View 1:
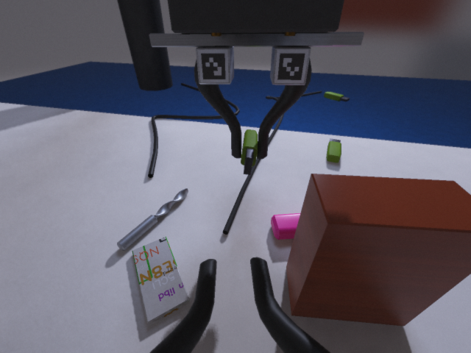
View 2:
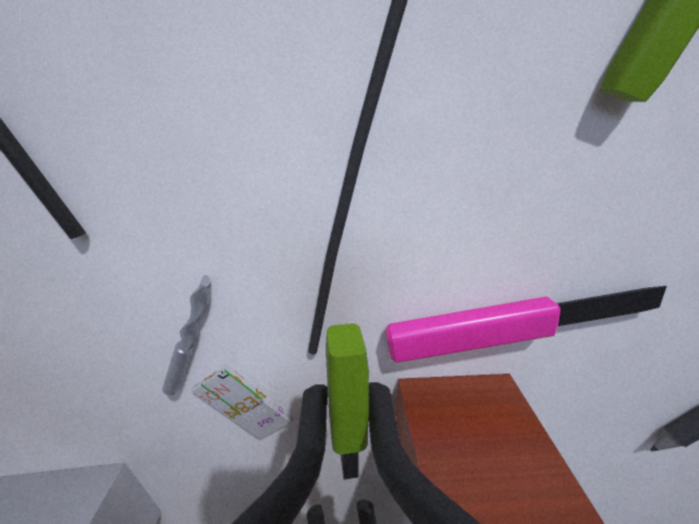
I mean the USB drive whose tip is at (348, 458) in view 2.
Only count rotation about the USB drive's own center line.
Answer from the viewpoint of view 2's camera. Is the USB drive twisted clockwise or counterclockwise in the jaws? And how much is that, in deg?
7 degrees counterclockwise
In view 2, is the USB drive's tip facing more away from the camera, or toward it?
Away
